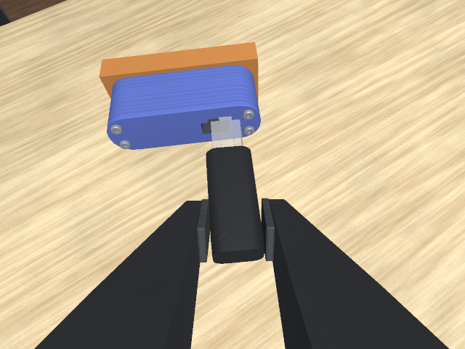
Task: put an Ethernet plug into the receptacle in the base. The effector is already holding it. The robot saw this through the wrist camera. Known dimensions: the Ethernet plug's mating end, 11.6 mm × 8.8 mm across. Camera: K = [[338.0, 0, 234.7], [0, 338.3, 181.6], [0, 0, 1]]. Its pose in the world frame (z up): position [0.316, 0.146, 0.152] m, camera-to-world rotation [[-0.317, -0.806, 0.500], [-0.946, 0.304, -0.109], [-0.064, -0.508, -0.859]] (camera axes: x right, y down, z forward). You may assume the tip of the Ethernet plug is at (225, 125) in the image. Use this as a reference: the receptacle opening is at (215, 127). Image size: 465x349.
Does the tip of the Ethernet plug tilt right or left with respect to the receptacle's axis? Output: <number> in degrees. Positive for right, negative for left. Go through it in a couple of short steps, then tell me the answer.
Tip at (225, 125)
50 mm back along its center line: (237, 242)
If it were straight, that would be at (237, 242)
The difference has a component of 0.0 px right
At about 3.03 px/mm, that's 0.0 / 3.03 = 0.0 mm
Its rear end leans asin(0.0 / 50) = 0° that way
So: 0
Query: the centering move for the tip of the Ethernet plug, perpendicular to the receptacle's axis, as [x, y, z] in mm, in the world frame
[1.1, 4.8, -12.6]
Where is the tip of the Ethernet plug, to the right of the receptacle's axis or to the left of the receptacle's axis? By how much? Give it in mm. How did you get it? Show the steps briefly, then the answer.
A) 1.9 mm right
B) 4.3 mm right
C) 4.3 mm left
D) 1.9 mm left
Tip at (225, 125), receptacle at (215, 127)
Gap along the axis ≈ 10.3 mm
Pushed straight in, it lands at (223, 106)
Its miss has a component of 9.9 px right
Scale that way ≈ 2.29 px/mm
Offset = 9.9 / 2.29 = 4.3 mm
So: B
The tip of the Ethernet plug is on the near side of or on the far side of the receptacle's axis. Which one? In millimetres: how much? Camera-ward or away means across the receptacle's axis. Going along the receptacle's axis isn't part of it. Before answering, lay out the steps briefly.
Tip at (225, 125), receptacle at (215, 127)
Gap along the axis ≈ 10.3 mm
Pushed straight in, it lands at (223, 106)
Its miss has a component of 19.8 px to the near side
Scale that way ≈ 1.55 px/mm
Offset = 19.8 / 1.55 = 12.8 mm
So: 12.8 mm to the near side
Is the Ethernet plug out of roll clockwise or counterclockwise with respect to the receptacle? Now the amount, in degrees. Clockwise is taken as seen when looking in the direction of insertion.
3 deg clockwise
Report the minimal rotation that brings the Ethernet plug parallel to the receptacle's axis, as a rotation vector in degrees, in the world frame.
[0, 0, 0]
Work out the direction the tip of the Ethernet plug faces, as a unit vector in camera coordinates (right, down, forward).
[-0.09, -0.85, 0.51]
